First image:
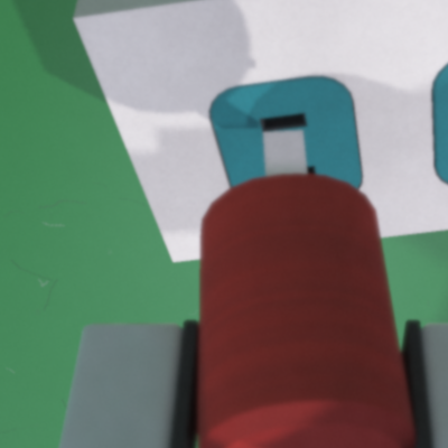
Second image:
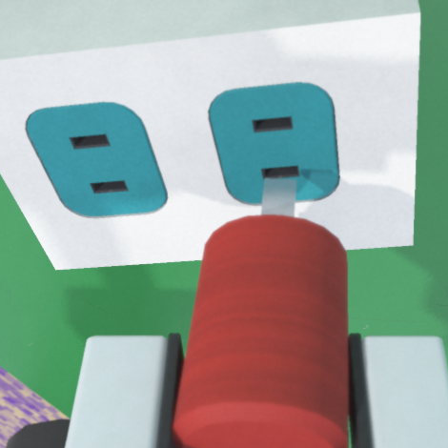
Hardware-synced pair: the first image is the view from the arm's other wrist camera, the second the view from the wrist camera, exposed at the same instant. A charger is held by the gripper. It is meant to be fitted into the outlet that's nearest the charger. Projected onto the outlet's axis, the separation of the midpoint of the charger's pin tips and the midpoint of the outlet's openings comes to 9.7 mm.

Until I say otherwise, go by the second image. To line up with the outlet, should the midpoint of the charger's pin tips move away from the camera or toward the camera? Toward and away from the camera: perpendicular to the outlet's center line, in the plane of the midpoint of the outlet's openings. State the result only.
Toward
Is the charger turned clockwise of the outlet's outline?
Yes.
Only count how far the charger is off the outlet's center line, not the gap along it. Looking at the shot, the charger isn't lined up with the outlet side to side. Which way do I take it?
Left
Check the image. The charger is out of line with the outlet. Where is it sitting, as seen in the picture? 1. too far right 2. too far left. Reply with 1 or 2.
1
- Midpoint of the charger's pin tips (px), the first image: (283, 162)
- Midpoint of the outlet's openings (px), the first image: (289, 149)
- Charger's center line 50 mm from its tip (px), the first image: (305, 429)
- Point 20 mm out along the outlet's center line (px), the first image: (291, 232)
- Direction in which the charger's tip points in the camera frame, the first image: [-0.07, -0.76, 0.64]
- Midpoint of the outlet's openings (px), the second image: (276, 149)
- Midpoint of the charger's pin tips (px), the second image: (280, 203)
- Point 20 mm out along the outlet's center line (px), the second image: (274, 218)
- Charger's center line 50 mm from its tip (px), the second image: (261, 423)
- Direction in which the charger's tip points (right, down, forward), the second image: [0.07, -0.77, 0.63]
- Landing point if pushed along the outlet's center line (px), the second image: (281, 171)
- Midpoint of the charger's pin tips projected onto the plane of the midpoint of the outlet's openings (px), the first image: (282, 123)
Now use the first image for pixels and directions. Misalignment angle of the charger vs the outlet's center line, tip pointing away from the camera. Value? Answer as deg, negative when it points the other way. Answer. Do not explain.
0
